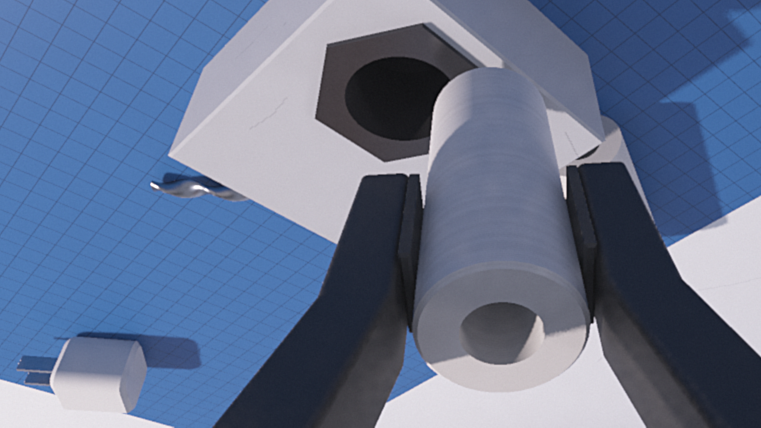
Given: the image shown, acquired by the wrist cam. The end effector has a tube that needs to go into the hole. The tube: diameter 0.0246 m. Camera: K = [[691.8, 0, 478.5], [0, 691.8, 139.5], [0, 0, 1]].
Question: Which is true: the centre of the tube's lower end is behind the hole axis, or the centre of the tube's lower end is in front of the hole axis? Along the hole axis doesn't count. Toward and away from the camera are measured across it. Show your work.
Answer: Leading end at x=489, y=119, hole at x=401, y=101
Gap along the axis ≈ 10.9 mm
Pushed straight in, it lands at x=488, y=86
Its miss has a component of 16.6 px toward the viewer
Scale that way ≈ 3.28 px/mm
Offset = 16.6 / 3.28 = 5.1 mm
Final answer: in front
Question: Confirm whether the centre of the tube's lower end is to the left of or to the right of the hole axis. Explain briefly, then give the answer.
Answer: Leading end at x=489, y=119, hole at x=401, y=101
Gap along the axis ≈ 10.9 mm
Pushed straight in, it lands at x=488, y=86
Its miss has a component of 86.4 px to the right
Scale that way ≈ 4.36 px/mm
Offset = 86.4 / 4.36 = 19.8 mm
Final answer: right
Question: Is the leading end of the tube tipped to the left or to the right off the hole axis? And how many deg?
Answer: right, 1°
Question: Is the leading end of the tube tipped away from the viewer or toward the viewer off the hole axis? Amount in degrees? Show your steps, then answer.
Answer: If it were straight, the tube would be seen about 43° from end-on
It's seen about 28° from end-on
Its back end leans 43 - 28 = 15° toward the viewer, so its leading end points away from the viewer
Final answer: away, 15°
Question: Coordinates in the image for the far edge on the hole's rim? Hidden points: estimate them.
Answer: x=403, y=140
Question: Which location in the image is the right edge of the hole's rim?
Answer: x=458, y=102
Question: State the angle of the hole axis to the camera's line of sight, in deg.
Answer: 42°
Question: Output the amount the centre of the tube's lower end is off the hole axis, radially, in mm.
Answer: 20.5 mm
